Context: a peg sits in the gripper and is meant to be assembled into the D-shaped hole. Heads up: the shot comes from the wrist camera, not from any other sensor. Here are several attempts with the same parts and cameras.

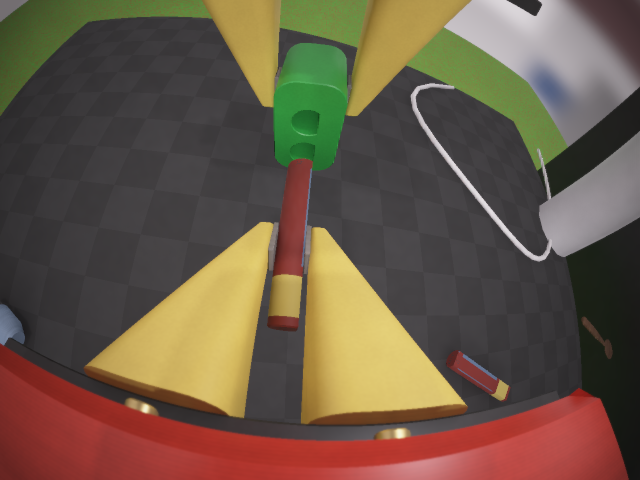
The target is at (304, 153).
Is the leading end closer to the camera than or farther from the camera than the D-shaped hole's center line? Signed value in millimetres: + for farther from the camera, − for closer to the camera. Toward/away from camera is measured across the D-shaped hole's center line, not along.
0
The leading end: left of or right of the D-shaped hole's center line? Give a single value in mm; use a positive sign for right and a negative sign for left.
0
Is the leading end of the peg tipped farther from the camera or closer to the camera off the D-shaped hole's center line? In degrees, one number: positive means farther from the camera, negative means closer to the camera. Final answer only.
0.0
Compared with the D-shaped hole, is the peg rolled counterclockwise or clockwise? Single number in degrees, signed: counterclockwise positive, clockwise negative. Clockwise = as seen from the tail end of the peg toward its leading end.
0.0

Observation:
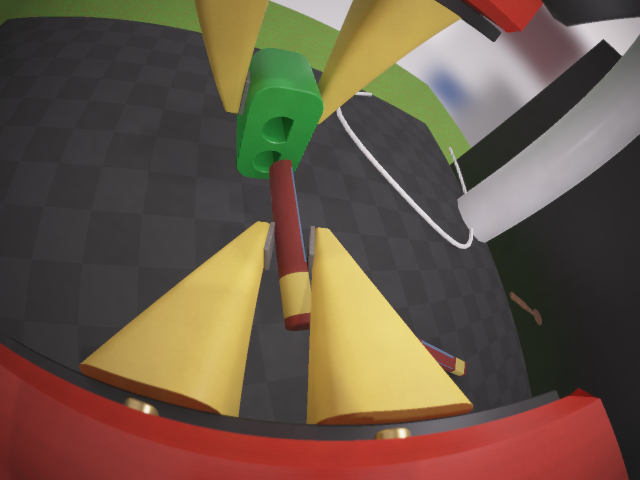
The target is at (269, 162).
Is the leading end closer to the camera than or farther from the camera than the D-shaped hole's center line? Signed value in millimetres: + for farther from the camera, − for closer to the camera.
2
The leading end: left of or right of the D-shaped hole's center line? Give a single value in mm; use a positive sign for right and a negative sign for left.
6
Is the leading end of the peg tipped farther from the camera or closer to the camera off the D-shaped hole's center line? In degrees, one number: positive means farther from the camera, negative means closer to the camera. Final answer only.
0.5
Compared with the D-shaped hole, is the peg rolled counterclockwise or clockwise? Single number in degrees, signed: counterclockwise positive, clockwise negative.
21.1

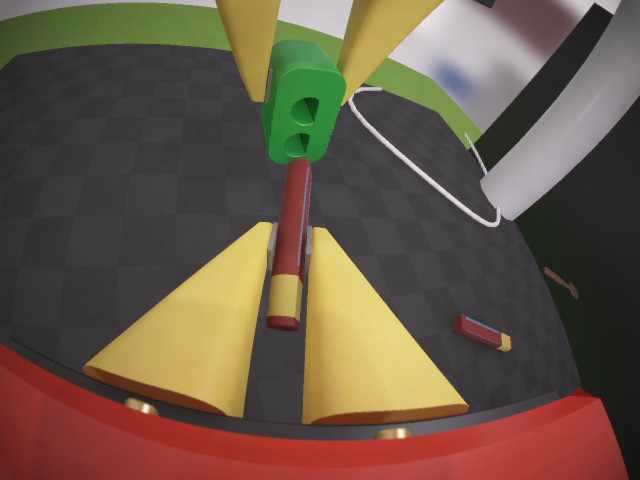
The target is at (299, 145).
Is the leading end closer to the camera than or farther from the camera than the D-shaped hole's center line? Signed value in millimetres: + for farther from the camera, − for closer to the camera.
3
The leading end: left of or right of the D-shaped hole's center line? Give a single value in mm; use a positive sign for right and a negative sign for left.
-1
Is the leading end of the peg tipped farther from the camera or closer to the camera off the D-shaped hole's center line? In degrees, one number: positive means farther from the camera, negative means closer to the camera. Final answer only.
-2.0
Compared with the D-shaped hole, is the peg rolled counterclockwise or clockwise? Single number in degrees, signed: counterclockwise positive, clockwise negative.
17.9

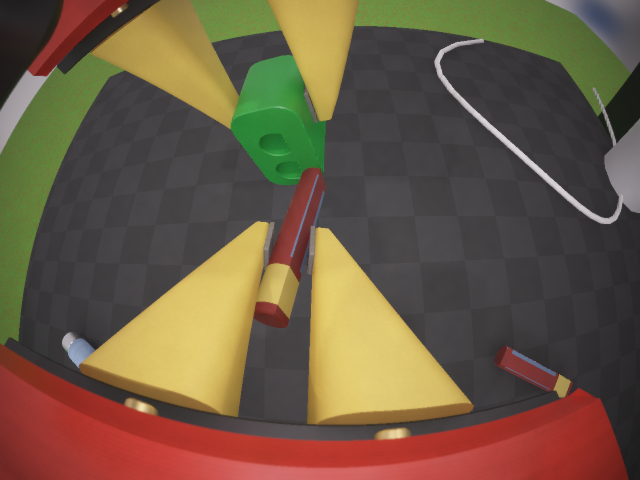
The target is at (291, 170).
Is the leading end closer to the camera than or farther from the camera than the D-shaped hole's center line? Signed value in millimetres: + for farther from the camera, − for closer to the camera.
1
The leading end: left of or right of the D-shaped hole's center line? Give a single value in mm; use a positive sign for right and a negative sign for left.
10
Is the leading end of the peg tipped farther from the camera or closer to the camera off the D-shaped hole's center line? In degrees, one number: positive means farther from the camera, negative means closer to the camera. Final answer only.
15.1
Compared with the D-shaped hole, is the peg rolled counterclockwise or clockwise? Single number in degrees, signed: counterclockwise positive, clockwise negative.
1.6

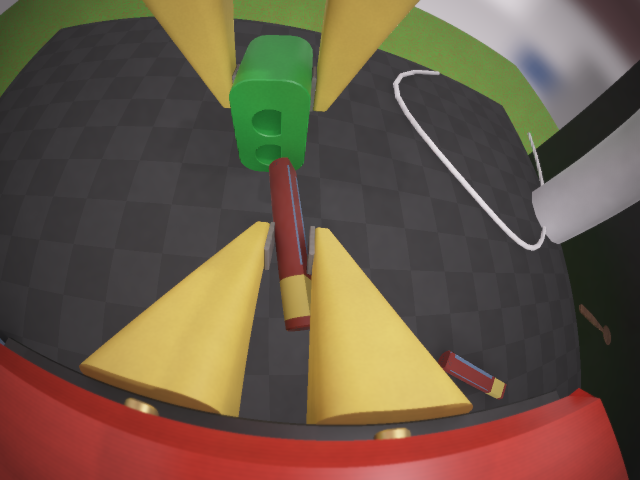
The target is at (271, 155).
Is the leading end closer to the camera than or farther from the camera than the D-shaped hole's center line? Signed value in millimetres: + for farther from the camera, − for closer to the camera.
5
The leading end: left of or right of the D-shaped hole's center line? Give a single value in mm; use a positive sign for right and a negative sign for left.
5
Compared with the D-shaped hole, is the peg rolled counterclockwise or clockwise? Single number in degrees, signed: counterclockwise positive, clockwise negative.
20.0

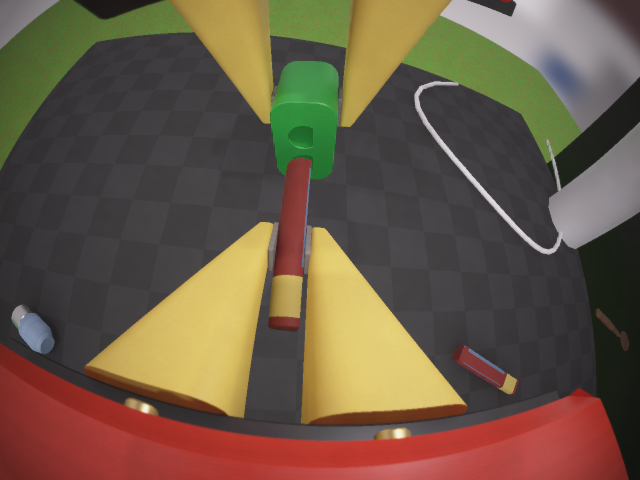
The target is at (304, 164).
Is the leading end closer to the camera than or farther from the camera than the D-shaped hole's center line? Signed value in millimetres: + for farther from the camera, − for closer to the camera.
-11
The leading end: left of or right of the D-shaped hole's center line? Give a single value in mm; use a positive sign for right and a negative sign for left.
-1
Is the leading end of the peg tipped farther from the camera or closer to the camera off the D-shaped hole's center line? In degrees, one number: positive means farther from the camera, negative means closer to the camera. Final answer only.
-0.3
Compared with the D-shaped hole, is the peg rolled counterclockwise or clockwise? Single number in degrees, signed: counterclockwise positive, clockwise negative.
-4.8

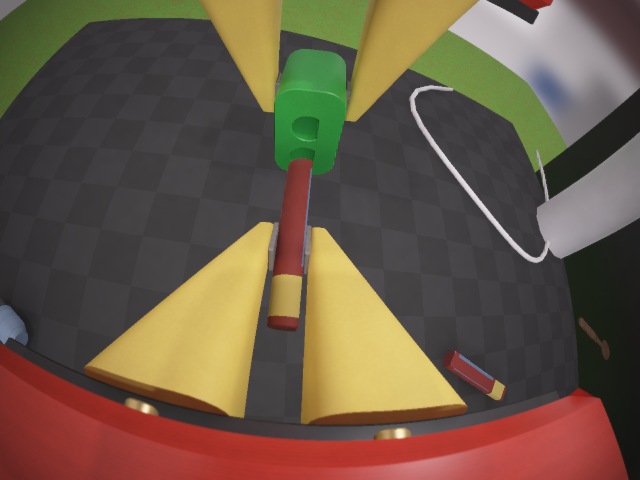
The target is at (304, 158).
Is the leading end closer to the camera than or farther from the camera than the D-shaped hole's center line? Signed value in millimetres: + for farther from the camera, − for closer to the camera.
-3
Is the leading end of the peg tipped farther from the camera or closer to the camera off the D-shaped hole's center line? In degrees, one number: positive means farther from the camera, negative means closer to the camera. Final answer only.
0.1
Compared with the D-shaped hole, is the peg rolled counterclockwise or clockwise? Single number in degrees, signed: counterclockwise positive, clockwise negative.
0.3

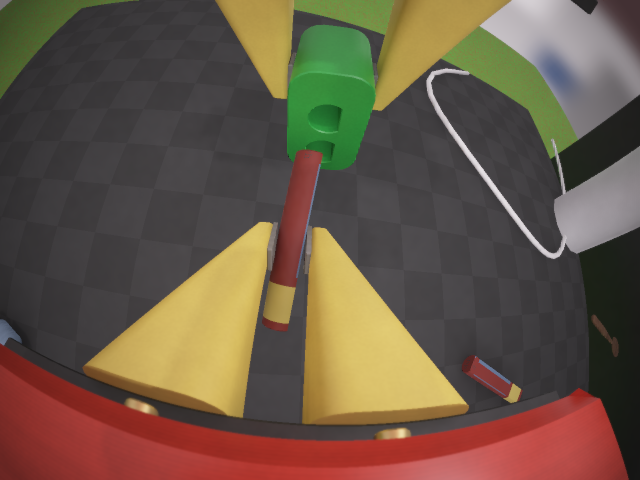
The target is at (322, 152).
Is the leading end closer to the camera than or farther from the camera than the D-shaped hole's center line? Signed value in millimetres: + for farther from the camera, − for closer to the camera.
0
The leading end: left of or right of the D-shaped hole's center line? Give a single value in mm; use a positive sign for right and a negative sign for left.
-3
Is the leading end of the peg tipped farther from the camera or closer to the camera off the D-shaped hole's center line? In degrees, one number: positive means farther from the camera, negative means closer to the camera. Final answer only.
-19.9
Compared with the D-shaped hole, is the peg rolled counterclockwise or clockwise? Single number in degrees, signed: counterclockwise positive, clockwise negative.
-0.5
